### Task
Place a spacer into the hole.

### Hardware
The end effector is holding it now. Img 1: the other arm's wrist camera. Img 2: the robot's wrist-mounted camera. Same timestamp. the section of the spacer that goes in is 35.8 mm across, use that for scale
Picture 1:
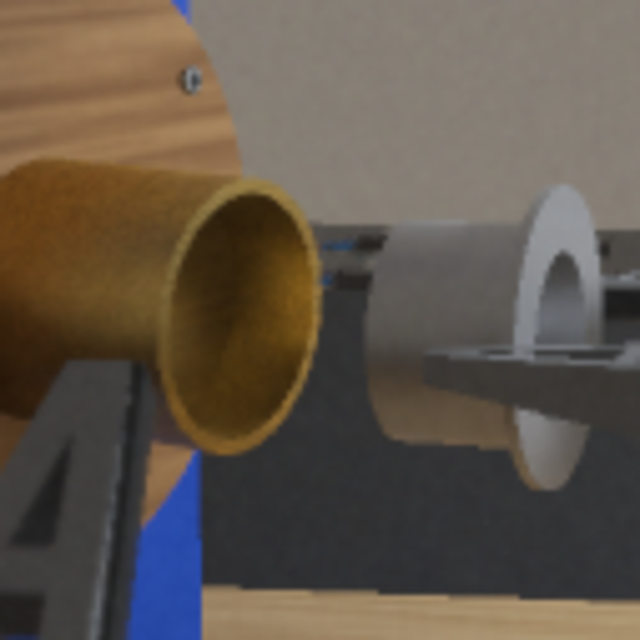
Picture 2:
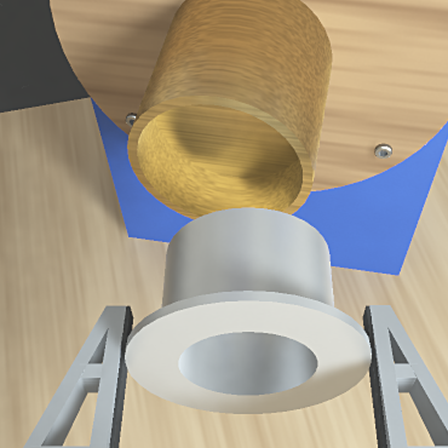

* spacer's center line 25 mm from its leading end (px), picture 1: (556, 337)
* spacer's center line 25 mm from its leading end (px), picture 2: (248, 362)
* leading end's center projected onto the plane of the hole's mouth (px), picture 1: (283, 313)
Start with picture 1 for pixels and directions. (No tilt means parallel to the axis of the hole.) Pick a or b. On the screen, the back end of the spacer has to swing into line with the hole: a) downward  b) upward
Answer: a
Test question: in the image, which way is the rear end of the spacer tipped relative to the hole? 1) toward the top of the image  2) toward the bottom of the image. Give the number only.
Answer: 1
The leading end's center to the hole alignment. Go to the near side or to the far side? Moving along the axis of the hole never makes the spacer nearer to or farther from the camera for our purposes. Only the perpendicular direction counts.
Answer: near side
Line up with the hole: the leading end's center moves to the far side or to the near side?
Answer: near side
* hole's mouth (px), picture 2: (219, 169)
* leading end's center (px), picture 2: (247, 261)
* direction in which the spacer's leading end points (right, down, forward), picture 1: [-0.95, -0.05, 0.29]
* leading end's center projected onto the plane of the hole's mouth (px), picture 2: (265, 180)
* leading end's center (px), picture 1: (406, 330)
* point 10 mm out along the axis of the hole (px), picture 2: (210, 202)
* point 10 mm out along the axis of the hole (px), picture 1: (296, 323)
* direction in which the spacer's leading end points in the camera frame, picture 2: [0.00, -0.83, 0.55]
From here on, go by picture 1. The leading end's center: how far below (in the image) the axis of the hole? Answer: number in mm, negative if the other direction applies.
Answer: -1
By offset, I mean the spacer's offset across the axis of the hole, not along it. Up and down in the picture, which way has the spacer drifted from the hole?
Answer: Up
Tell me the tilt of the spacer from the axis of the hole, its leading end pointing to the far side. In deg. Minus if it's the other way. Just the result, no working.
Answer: -9
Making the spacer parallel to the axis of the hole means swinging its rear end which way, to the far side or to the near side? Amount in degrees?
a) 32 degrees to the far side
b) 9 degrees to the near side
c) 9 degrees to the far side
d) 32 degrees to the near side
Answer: b
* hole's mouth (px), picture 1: (244, 316)
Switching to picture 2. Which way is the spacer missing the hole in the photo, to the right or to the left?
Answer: It's missing it to the right.
